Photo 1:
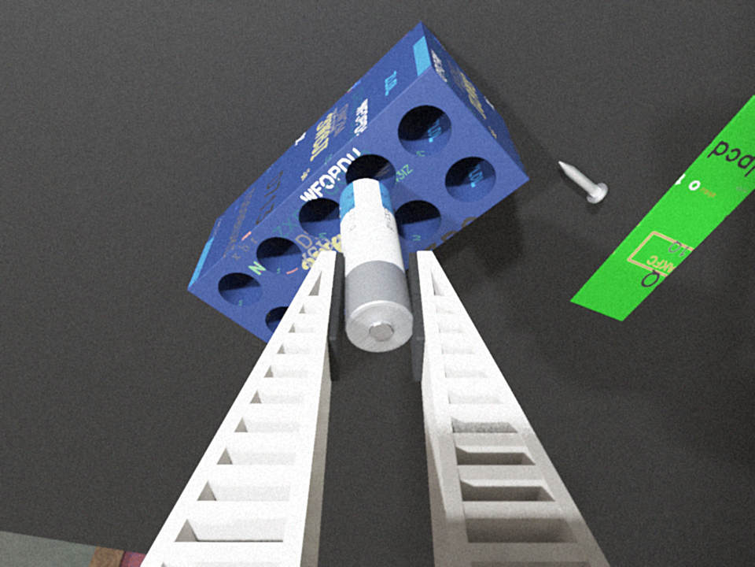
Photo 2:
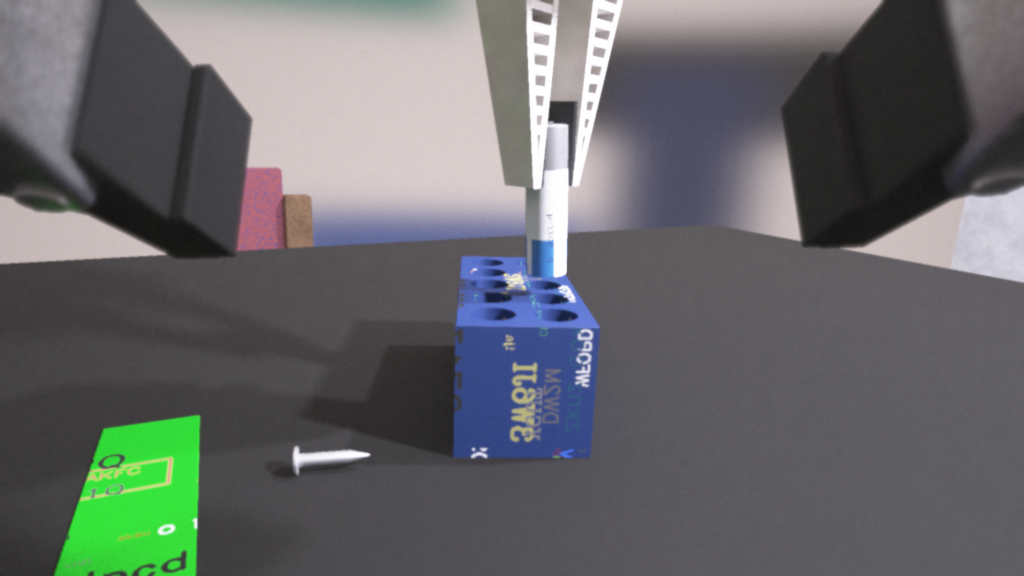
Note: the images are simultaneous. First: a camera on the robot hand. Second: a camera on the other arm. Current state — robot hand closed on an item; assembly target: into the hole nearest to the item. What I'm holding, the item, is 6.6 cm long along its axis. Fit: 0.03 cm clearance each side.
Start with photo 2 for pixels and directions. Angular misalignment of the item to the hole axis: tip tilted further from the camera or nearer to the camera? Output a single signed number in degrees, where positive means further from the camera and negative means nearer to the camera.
4
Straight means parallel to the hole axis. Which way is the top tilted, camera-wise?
Toward the camera.
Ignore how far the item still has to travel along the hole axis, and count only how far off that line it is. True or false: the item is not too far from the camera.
False
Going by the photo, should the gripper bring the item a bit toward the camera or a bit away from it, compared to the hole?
A bit toward the camera, 3.6 mm.
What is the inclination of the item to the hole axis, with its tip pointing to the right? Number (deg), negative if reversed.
3
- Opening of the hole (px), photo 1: (371, 177)
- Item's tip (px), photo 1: (365, 201)
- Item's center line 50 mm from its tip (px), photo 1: (376, 292)
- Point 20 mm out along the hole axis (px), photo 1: (370, 206)
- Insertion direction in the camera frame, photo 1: [0.00, -0.63, 0.78]
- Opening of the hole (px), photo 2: (548, 298)
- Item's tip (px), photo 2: (545, 272)
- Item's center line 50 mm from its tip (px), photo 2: (546, 160)
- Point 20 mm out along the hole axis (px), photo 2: (550, 255)
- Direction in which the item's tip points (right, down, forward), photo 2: [0.01, 0.95, 0.30]
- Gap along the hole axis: 11.3 mm
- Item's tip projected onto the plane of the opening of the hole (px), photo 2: (544, 296)
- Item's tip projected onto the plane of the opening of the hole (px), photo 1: (365, 186)
